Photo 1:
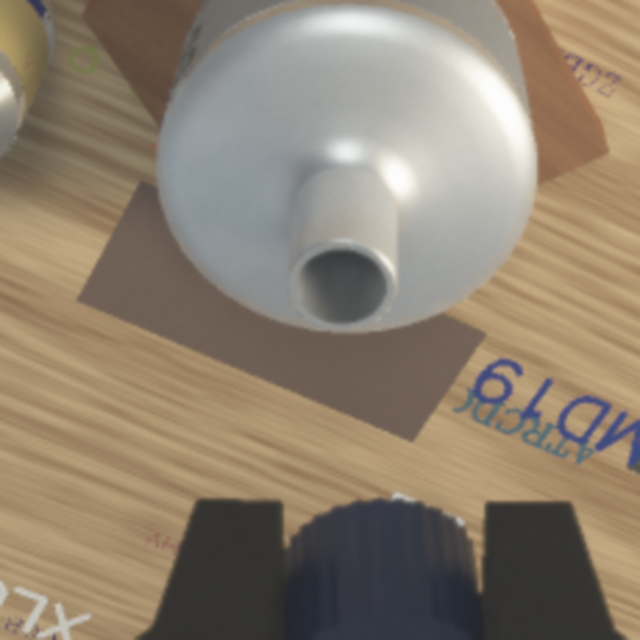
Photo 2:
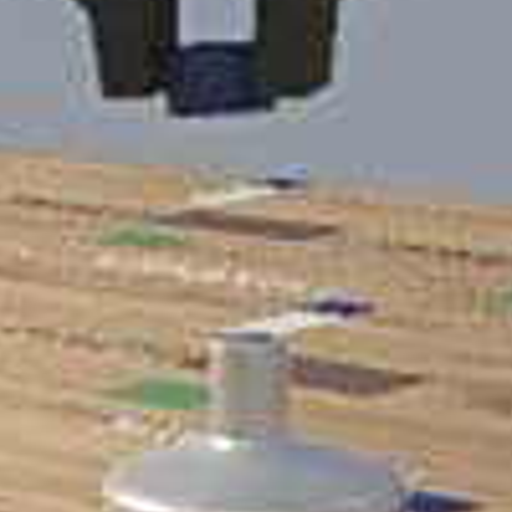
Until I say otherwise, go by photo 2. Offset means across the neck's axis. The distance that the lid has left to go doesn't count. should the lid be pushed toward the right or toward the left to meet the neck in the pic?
toward the right

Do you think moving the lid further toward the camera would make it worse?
No

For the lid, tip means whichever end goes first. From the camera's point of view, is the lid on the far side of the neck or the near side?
The far side

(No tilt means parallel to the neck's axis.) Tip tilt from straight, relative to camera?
10° toward the camera.

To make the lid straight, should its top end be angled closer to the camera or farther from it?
It should be angled closer to the camera.
